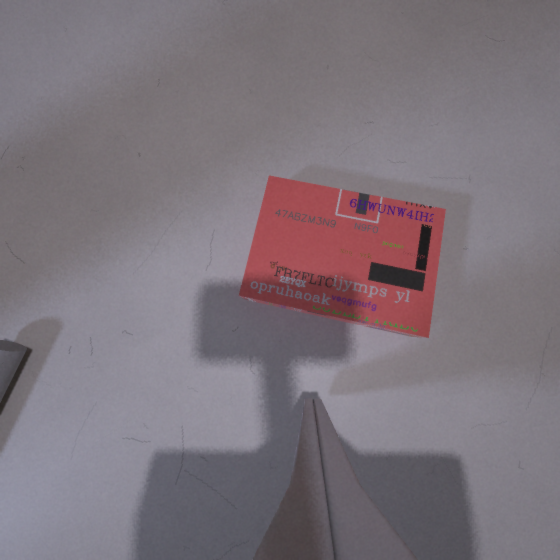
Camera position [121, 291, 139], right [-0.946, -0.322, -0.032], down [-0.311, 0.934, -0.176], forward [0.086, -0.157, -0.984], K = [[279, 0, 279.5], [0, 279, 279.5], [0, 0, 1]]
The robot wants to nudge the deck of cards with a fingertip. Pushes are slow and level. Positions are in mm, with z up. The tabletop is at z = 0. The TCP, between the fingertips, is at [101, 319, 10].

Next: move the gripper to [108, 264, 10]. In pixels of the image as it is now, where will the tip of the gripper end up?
[334, 282]

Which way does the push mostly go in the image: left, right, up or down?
up

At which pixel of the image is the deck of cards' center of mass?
[340, 256]

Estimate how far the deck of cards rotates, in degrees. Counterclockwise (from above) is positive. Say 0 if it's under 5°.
0
